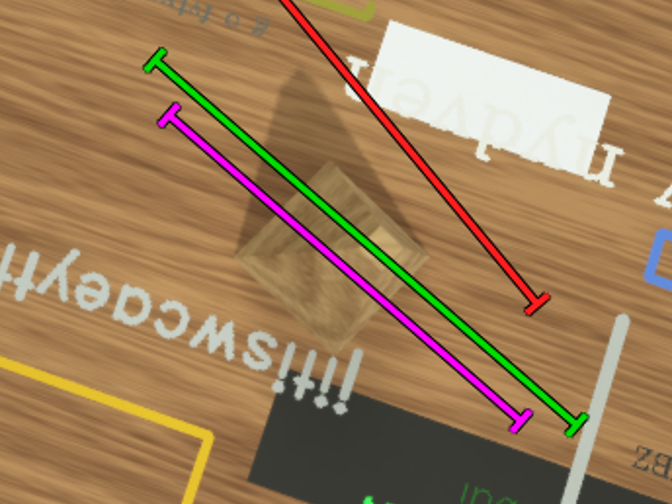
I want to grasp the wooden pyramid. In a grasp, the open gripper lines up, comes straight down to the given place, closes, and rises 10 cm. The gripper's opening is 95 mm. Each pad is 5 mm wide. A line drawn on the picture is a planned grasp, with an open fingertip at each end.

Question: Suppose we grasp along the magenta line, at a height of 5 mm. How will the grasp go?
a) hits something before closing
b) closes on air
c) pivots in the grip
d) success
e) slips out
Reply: d
